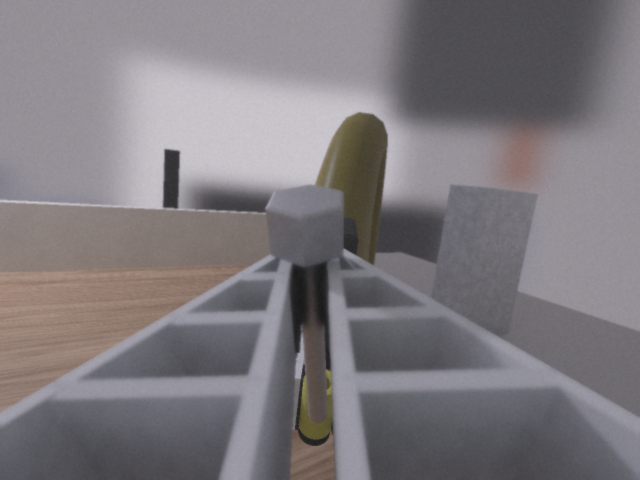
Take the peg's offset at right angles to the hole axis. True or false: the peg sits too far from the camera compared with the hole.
False

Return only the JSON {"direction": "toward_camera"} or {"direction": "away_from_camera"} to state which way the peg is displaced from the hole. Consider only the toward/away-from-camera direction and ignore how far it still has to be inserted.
{"direction": "toward_camera"}

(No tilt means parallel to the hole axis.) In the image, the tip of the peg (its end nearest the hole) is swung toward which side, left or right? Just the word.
right

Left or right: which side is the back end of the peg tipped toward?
Left

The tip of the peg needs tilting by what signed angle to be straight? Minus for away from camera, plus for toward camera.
+6.9°

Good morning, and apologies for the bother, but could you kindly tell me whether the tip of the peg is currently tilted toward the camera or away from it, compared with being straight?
Away

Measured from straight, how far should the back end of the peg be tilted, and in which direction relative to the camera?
6.9°, away from the camera
